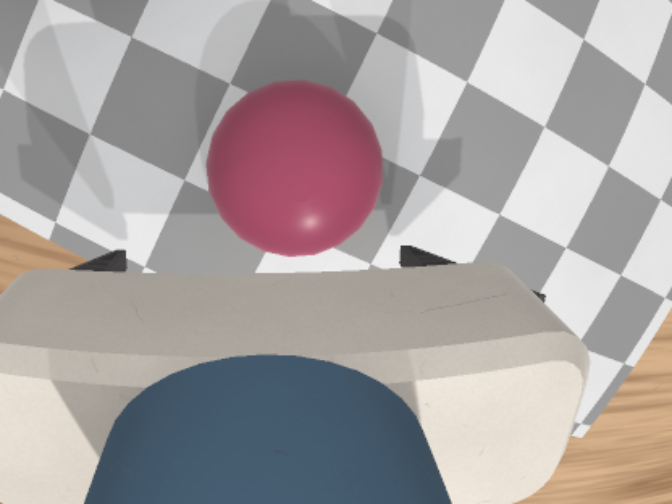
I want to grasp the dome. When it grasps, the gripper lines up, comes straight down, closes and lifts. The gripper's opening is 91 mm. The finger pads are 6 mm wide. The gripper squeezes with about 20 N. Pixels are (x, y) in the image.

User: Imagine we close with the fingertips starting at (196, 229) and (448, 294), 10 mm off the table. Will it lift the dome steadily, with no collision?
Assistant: No
